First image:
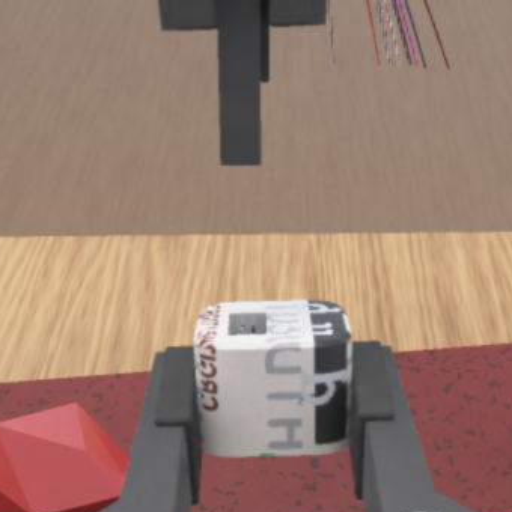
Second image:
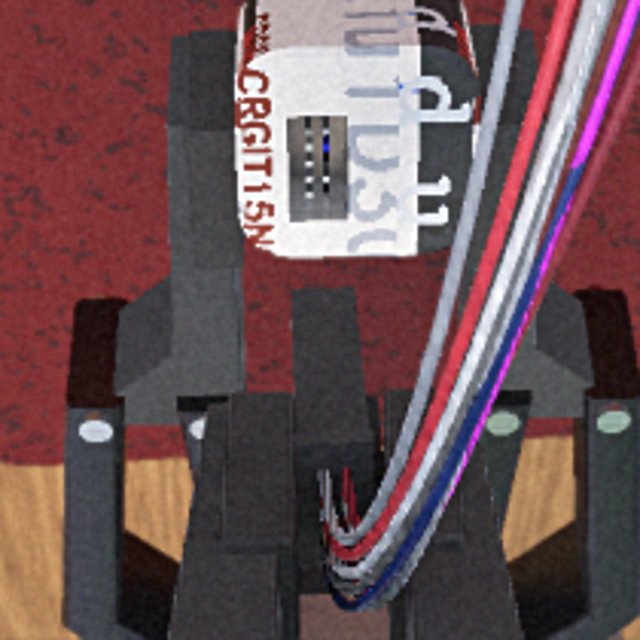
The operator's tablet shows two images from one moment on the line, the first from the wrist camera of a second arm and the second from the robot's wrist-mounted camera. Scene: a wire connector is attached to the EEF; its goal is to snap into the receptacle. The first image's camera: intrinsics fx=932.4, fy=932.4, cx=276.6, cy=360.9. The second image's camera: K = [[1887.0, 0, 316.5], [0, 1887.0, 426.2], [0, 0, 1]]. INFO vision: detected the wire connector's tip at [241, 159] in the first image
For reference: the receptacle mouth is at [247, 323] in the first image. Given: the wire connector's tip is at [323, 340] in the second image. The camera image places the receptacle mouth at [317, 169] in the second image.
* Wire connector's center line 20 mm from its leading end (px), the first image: [239, 31]
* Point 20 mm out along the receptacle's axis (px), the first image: [243, 213]
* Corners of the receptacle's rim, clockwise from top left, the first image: [229, 313], [266, 312], [266, 334], [226, 335]
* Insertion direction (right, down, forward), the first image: [0.02, 0.94, 0.34]
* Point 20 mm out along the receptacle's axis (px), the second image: [320, 257]
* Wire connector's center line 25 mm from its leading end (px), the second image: [334, 490]
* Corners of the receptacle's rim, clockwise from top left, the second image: [286, 116], [348, 115], [348, 220], [288, 222]
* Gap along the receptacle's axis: 29.8 mm
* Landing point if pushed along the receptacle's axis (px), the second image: [319, 201]
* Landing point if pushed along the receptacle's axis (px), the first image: [247, 330]
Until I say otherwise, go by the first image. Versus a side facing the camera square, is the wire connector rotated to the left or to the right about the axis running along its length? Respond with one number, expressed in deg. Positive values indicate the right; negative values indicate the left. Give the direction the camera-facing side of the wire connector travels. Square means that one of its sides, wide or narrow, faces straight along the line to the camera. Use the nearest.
-0.9
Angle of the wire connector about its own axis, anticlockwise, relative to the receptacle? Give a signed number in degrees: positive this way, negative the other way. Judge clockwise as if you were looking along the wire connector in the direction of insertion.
+0.5
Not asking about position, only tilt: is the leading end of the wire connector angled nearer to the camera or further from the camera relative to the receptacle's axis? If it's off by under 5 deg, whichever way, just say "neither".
neither
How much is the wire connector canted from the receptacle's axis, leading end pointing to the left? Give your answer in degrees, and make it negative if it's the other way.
+1.3
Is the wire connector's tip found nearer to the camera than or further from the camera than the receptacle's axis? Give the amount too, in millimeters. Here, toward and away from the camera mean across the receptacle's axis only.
Nearer, 4.1 mm
